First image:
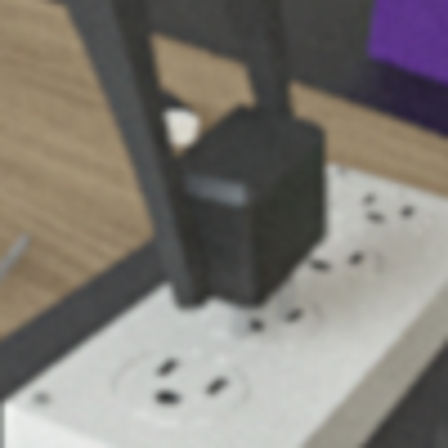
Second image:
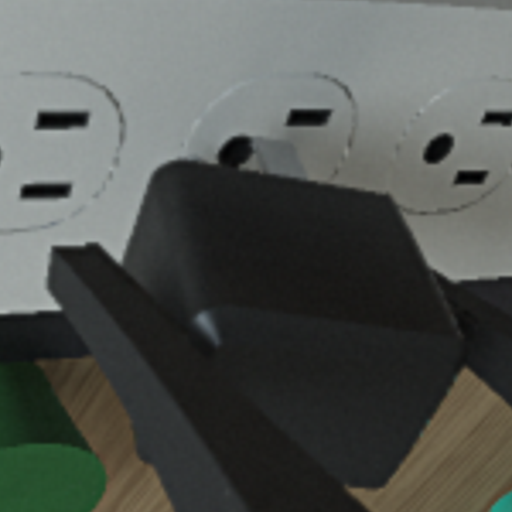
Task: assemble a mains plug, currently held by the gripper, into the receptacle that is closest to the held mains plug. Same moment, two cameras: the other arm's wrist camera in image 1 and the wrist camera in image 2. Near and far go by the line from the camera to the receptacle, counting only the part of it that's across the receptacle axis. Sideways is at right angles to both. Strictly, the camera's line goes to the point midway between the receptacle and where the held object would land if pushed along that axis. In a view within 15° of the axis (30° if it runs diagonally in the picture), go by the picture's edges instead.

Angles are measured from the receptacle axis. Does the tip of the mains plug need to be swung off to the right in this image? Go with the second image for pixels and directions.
No.

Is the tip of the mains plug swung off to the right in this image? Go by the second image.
Yes.

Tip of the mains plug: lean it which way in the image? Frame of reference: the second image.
Left

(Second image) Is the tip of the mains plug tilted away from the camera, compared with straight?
Yes

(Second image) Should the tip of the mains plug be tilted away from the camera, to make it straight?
No

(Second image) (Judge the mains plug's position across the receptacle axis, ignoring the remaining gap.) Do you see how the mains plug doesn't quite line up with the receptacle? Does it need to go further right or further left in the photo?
It needs to go further right.
